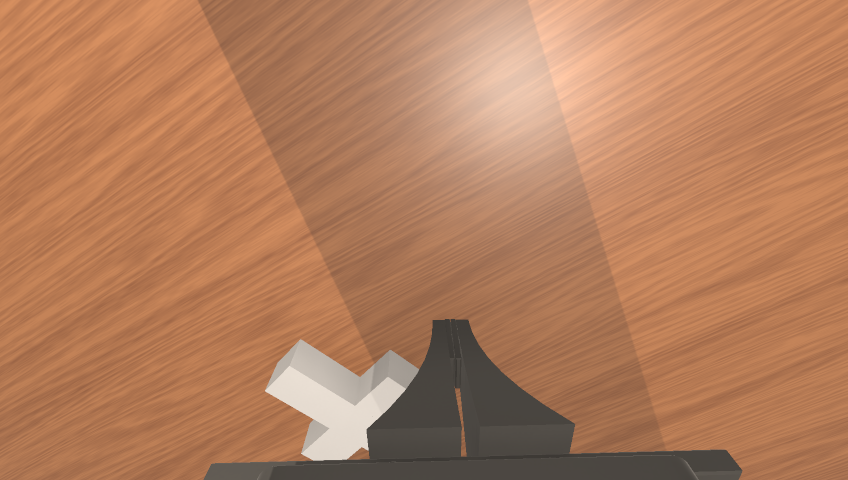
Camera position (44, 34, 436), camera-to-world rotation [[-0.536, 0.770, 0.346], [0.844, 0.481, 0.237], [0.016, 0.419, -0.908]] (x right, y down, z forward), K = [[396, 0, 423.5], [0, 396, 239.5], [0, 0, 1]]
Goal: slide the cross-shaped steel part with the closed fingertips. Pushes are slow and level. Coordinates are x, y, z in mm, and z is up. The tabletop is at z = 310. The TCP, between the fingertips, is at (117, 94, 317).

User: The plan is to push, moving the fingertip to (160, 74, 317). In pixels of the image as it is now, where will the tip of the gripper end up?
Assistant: (349, 385)

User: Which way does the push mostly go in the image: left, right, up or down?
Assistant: left

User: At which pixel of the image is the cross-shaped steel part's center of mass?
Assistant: (360, 411)

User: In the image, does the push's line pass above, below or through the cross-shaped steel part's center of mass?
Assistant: Above it

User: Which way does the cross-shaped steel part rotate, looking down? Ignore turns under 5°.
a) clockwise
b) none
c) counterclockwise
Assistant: c
